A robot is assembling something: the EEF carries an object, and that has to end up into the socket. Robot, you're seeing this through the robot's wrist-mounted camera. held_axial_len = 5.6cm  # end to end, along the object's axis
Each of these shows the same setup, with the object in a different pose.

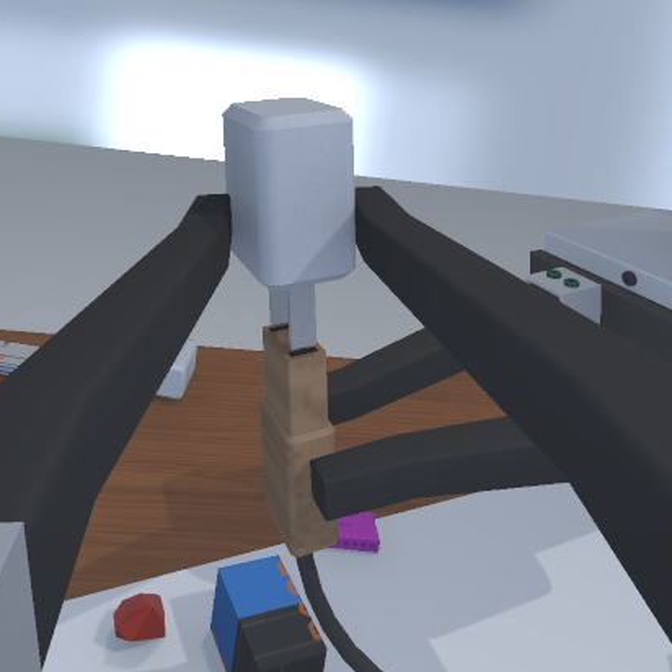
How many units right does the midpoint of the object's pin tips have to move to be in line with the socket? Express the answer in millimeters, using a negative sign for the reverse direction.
0.0
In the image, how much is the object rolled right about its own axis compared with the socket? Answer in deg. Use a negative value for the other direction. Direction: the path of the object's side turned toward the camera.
0.0
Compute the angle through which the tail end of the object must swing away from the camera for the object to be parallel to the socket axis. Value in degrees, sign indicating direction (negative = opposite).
+0.2
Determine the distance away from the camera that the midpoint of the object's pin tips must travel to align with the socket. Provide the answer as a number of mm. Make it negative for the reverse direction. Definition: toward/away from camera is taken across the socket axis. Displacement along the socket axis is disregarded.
-0.1
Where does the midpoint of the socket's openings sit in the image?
(292, 339)
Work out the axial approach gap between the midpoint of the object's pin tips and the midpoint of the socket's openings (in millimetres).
1.2

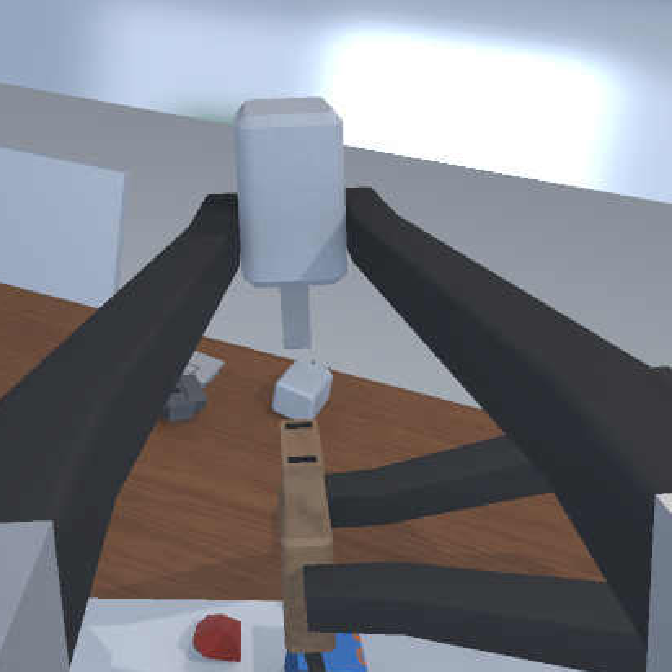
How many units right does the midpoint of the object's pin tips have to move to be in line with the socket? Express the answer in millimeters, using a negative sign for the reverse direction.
0.0
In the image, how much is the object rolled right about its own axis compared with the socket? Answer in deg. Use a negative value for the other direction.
0.0
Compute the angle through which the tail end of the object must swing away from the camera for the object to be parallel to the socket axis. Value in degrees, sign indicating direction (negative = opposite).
0.0
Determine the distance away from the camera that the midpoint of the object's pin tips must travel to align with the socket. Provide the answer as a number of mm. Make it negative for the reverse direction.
0.0
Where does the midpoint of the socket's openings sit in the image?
(300, 441)
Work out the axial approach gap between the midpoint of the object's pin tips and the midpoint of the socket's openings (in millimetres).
28.7

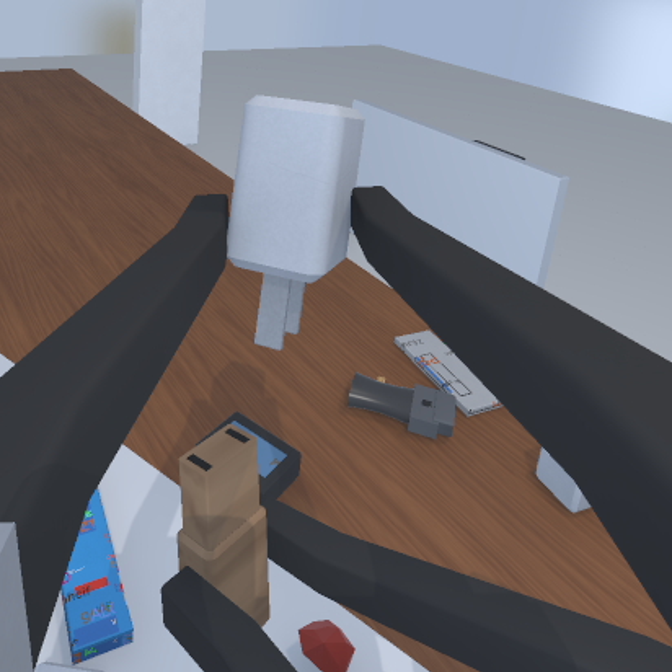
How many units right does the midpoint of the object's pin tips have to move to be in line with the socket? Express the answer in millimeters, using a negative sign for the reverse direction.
-14.9
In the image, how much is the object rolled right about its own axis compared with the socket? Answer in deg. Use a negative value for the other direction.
+21.4
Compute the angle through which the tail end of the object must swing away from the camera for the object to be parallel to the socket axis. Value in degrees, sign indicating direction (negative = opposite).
-7.1
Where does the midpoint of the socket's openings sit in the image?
(218, 448)
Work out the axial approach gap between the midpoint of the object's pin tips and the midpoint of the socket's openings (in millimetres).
27.5

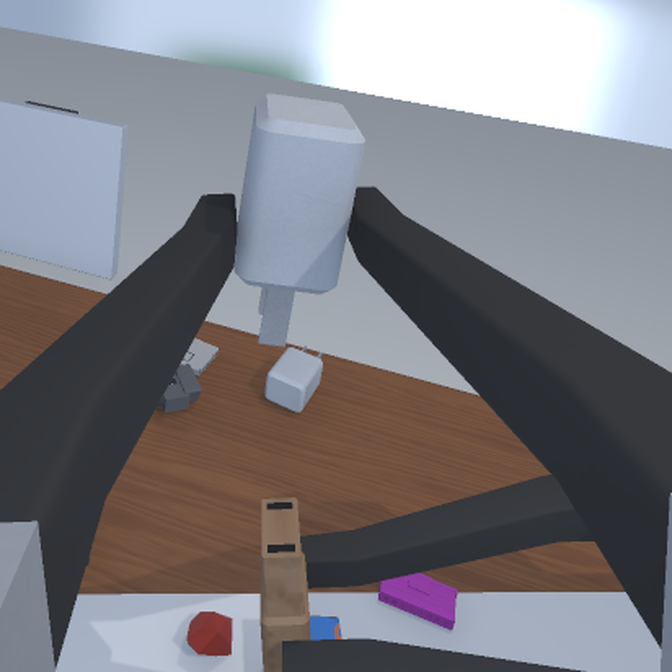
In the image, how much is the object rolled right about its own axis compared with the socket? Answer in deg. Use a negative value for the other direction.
+0.2
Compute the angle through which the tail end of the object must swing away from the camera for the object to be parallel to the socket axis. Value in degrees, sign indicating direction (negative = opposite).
-0.3
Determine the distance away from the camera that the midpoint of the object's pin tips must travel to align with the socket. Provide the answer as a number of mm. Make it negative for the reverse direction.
-4.3
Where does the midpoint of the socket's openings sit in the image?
(280, 526)
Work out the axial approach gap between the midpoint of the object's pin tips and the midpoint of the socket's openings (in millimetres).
55.6

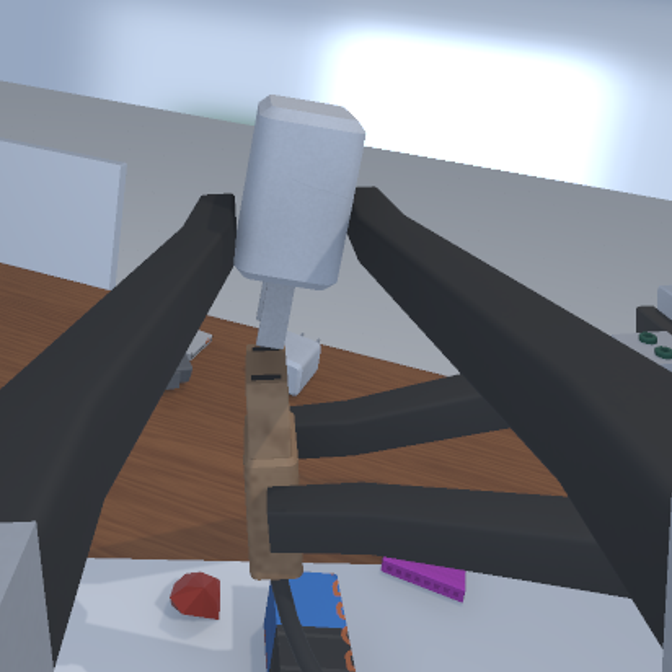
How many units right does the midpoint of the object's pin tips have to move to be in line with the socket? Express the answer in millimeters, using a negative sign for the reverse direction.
-1.1
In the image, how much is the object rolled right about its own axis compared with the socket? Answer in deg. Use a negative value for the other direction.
0.0
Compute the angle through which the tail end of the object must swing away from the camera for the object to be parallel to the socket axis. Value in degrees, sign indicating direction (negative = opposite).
-0.9
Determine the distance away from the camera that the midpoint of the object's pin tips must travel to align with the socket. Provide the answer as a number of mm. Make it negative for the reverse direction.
-1.5
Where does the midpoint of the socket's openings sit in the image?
(265, 362)
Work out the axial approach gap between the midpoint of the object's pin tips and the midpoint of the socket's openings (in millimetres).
6.5

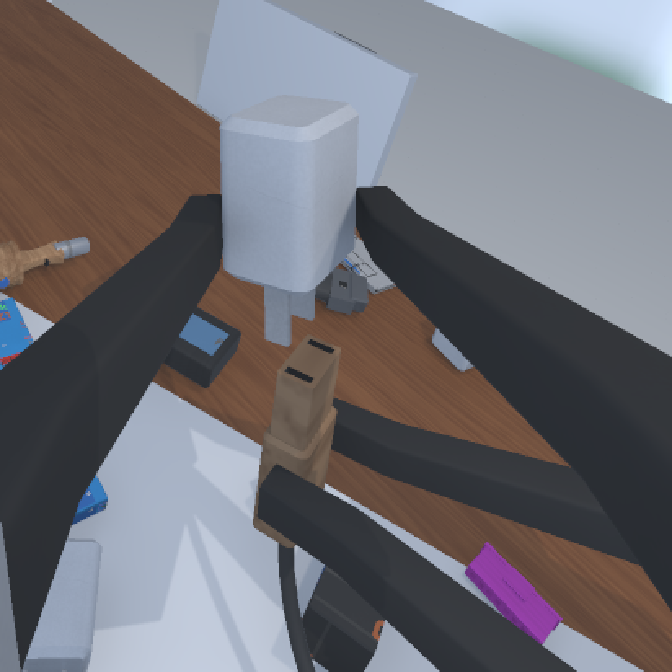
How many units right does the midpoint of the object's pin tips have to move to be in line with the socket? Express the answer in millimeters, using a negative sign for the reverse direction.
+5.9
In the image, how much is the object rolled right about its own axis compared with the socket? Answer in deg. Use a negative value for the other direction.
-1.8
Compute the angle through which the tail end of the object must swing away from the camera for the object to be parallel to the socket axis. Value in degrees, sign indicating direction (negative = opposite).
-3.0
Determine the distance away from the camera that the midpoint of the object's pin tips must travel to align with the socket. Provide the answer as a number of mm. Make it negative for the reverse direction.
-0.2
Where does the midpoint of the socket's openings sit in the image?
(310, 360)
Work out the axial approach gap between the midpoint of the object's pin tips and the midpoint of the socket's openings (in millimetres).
7.7

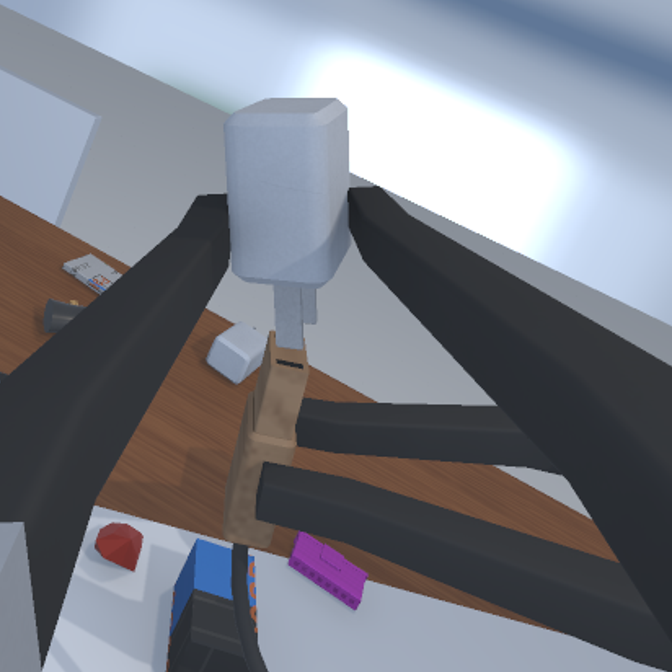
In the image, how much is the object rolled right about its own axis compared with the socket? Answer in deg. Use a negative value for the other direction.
-19.4
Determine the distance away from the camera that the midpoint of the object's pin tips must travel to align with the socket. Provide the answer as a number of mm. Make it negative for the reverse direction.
+10.2
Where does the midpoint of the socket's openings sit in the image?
(288, 350)
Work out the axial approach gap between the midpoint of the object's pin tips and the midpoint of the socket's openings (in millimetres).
10.2

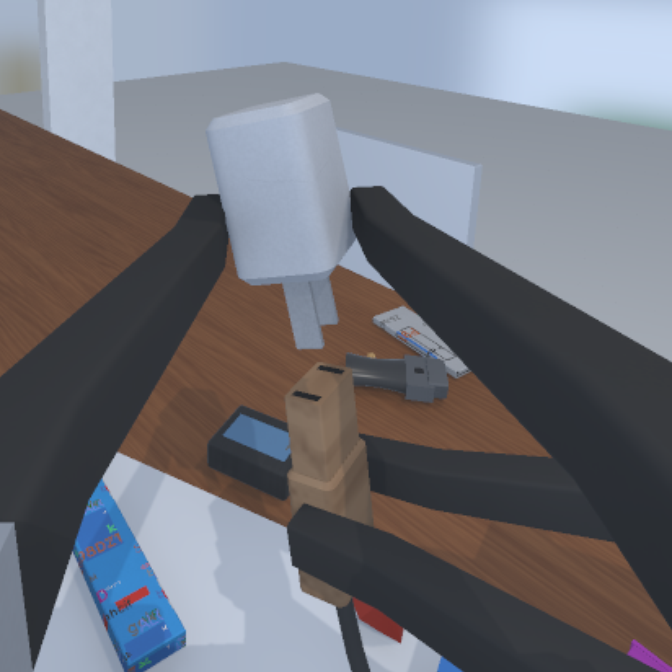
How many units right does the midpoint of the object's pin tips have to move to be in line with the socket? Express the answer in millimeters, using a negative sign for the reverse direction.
-1.2
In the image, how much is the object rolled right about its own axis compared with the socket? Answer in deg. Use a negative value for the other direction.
+11.4
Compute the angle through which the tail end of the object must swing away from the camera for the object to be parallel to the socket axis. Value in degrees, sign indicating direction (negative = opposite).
-3.2
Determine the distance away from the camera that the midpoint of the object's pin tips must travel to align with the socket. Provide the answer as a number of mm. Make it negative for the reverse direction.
+2.0
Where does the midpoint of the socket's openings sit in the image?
(319, 382)
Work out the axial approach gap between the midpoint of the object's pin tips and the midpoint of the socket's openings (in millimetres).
12.8
